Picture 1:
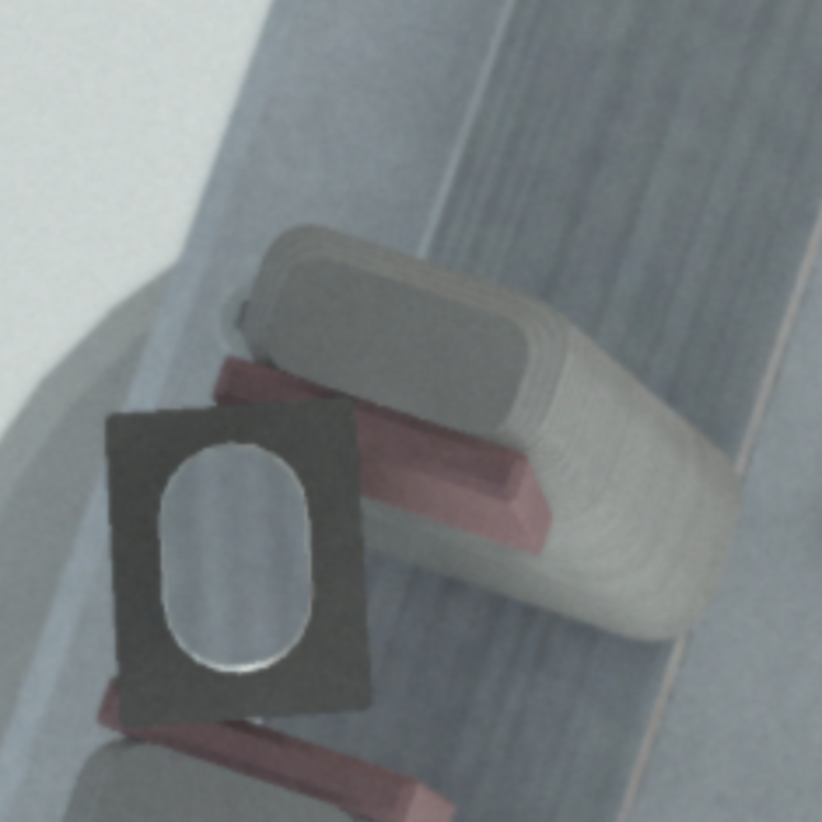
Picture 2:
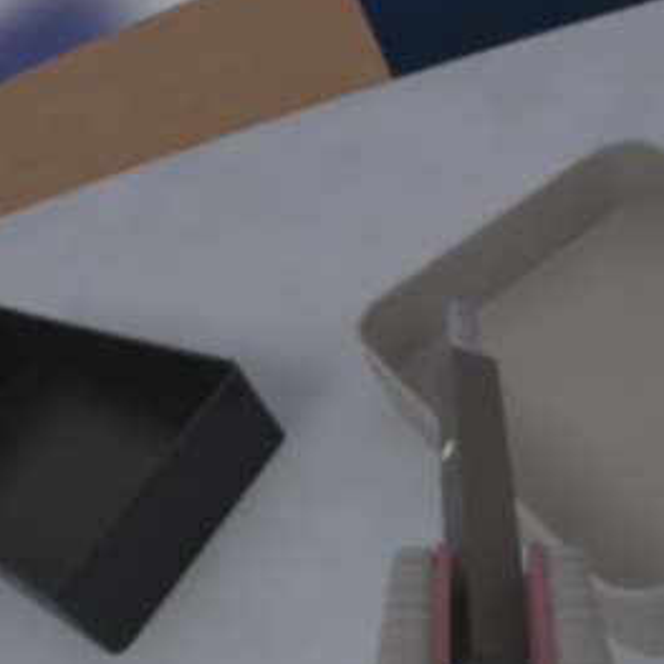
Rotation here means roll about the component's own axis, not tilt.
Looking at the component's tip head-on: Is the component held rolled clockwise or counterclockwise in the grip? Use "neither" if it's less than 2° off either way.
counterclockwise

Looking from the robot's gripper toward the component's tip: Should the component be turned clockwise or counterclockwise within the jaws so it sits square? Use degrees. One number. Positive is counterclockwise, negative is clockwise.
23

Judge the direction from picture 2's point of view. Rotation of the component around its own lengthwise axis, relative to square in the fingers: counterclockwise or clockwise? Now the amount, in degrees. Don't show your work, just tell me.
clockwise, 23°

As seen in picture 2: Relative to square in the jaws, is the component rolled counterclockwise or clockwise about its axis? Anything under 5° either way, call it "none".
clockwise
